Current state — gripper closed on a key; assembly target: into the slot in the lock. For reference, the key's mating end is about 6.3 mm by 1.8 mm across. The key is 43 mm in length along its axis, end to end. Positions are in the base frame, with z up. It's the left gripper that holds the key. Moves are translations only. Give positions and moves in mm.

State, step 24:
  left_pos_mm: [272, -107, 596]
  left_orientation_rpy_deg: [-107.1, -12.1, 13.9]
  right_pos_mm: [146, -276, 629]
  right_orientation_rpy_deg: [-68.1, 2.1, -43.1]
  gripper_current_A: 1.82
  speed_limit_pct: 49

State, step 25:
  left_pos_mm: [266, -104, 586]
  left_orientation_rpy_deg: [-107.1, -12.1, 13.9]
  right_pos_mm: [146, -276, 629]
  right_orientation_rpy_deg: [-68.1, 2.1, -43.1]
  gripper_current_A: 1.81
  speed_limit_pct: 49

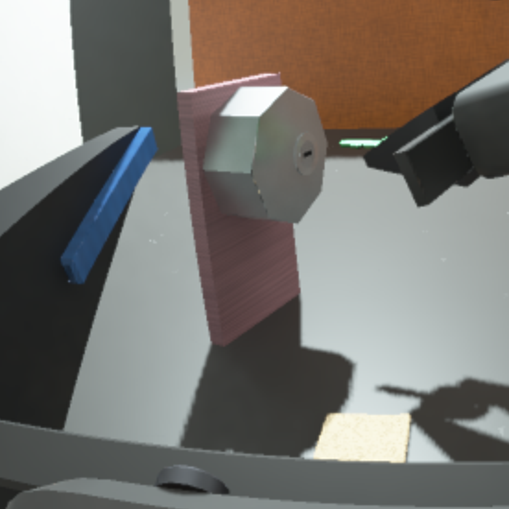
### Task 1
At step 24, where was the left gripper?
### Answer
[272, -107, 596]
